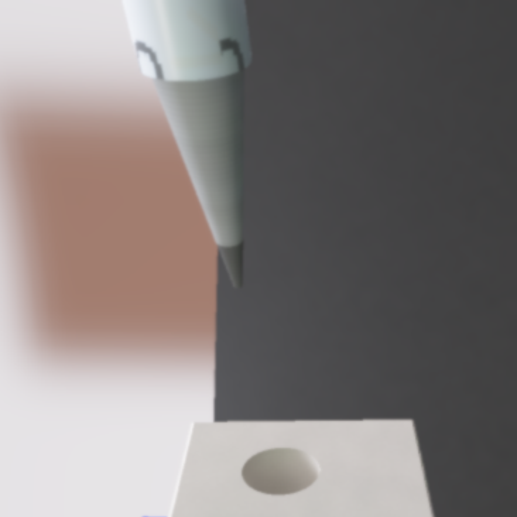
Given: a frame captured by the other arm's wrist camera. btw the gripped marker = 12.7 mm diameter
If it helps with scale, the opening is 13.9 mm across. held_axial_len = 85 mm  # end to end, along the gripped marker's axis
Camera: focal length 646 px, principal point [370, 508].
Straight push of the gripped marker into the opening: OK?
Not yet. Tilt the gripped marker's tail end 4 deg right and 7 deg away from the camera, pivoting on its leading end. Move the gripped marker 4.2 mm right and 2.2 mm toward the camera. Then guide it straight in.
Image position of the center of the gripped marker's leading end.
[238, 285]
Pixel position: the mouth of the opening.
[280, 470]
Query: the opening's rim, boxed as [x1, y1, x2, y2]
[241, 447, 319, 495]
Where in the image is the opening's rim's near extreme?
[283, 494]
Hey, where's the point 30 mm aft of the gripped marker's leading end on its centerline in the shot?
[192, 40]
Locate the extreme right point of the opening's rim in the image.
[319, 467]
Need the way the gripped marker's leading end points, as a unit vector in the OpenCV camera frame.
[0.02, 0.65, 0.76]
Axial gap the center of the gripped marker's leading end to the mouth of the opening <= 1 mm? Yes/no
No
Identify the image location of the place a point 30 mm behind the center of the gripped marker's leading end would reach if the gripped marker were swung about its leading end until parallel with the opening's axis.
[212, 33]
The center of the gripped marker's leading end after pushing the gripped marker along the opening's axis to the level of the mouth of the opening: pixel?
[256, 464]
